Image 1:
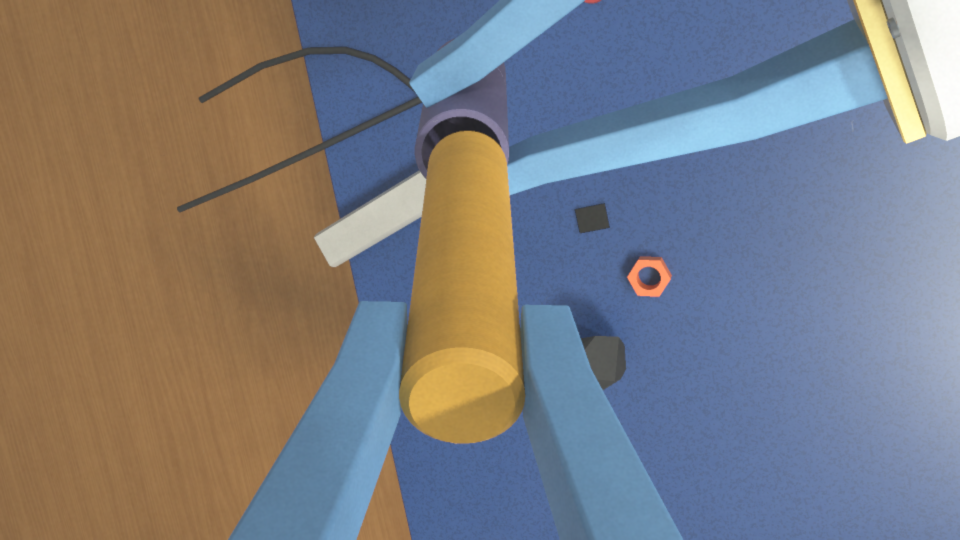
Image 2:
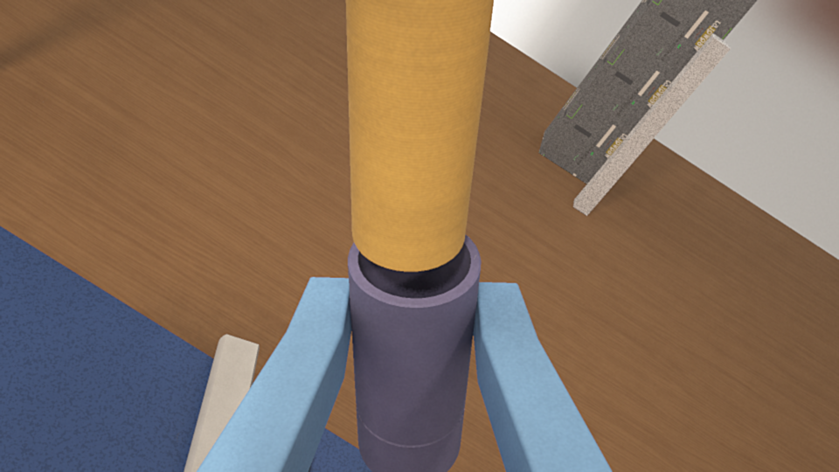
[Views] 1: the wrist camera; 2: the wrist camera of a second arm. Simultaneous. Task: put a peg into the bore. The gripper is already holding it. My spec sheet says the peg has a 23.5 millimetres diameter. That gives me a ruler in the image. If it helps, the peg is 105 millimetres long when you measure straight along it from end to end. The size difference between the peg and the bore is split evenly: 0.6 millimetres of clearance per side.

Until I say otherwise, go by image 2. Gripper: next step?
Shift the peg 1.4 mm to the right and 1.5 mm further from the camera. Then guide it straight in.
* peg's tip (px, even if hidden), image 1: [467, 165]
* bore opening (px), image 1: [461, 153]
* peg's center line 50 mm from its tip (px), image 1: [465, 250]
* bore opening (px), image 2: [414, 257]
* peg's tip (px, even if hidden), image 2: [408, 238]
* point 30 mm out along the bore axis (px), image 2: [417, 140]
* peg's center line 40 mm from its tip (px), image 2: [416, 65]
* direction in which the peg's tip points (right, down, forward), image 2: [-0.04, 0.74, 0.67]
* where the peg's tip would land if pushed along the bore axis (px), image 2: [407, 262]
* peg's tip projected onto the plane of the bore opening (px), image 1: [468, 155]
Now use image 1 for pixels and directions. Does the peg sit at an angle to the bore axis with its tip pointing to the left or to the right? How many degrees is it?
left, 1 degree
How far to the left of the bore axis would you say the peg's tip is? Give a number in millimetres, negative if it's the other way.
-2.0
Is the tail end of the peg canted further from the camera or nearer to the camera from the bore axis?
nearer
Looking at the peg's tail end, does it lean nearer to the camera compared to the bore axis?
yes
